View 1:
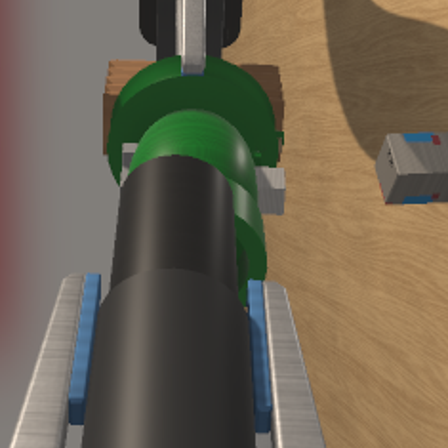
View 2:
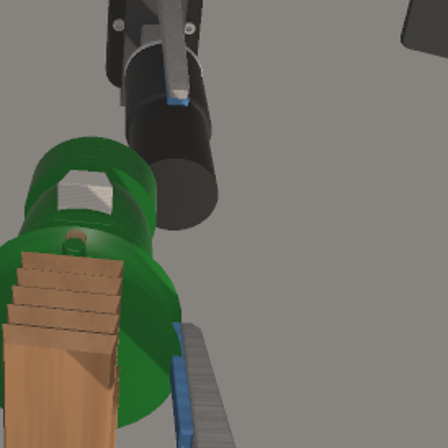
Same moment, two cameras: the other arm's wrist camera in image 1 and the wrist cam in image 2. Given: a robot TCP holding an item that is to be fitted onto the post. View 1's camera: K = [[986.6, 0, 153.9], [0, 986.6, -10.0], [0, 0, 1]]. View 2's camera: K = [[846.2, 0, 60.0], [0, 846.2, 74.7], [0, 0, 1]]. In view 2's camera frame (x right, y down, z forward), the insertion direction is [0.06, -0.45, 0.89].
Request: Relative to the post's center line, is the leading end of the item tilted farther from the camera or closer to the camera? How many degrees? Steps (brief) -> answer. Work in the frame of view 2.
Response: Leading end at (94, 190)
50 mm back along its center line: (69, 347)
If it were straight, that would be at (85, 348)
The difference has a component of 0.7 px closer to the camera
At about 4.22 px/mm, that's 0.7 / 4.22 = 0.2 mm
Its back end leans asin(0.2 / 50) = 0° that way
Answer: 0 degrees

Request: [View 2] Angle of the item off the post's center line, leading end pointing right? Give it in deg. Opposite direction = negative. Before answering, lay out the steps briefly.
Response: Leading end at (94, 190)
50 mm back along its center line: (69, 347)
If it were straight, that would be at (85, 348)
The difference has a component of 16.0 px left
At about 5.58 px/mm, that's 16.0 / 5.58 = 2.9 mm
Its back end leans asin(2.9 / 50) = 3° that way, so its leading end points right
Answer: 3

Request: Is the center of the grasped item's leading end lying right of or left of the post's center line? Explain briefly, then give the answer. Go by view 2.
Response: Leading end at (94, 190), post at (174, 195)
Gap along the axis ≈ 4.6 mm
Pushed straight on, it lands at (94, 179)
Its miss has a component of 79.5 px left
Scale that way ≈ 4.24 px/mm
Offset = 79.5 / 4.24 = 18.8 mm
Answer: Left

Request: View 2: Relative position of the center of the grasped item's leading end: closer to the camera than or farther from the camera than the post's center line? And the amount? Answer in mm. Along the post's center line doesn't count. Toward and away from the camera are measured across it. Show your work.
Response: View 2: leading end at (94, 190), post at (174, 195)
View 1: leading end at (191, 266), post at (176, 201)
Let g be the gap along the axis, d the offset away from view 2's camera, and s the offset to the right in view 2
s ≈ -18.8 mm
In view 2 it looks -2.6 mm out along the axis: 0.57 g + 0.82 d + 0.07 s = -2.6
In view 1 it looks 3.3 mm across the axis (right is positive): -1.0 d + 0.08 s = 3.3
Solving: g = 4.7 mm, d = -4.8 mm
Answer: Closer, 4.8 mm
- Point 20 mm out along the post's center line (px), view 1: (178, 137)
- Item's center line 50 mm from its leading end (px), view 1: (192, 131)
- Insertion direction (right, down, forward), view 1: [-0.04, 0.44, -0.90]
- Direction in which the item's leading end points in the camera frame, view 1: [-0.04, 0.39, -0.92]
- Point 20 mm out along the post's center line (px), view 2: (179, 248)
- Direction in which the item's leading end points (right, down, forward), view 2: [0.12, -0.44, 0.89]
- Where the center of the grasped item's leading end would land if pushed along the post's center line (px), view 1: (191, 283)

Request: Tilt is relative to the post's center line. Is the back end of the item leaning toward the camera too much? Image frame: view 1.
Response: No

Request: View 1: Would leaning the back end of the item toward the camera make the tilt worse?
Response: No
